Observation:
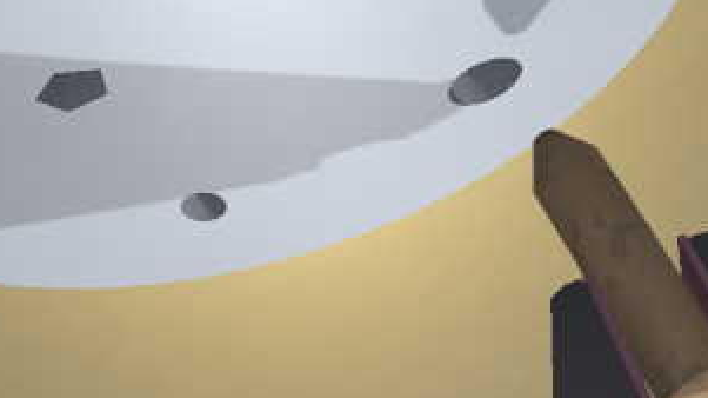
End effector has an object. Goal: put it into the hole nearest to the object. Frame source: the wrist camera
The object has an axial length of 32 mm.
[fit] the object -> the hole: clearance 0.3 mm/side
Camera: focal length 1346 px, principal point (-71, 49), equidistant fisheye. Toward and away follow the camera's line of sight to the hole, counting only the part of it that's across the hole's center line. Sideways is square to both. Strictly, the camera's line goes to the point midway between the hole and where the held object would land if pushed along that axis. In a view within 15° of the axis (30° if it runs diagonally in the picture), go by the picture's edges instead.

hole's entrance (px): (485, 82)
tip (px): (544, 138)
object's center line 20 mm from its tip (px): (638, 287)
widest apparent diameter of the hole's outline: 79 px
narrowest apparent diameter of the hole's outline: 38 px
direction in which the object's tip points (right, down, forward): [-0.18, -0.66, 0.73]
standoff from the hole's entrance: 8.5 mm
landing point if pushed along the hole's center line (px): (516, 71)
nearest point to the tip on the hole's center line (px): (513, 150)
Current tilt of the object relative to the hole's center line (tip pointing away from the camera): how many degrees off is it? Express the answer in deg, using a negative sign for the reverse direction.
8
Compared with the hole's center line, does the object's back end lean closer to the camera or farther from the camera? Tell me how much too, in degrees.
8 deg closer
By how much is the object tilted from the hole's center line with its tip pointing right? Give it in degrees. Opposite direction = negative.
-9
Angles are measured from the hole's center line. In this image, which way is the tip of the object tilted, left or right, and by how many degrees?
Left, 9 degrees
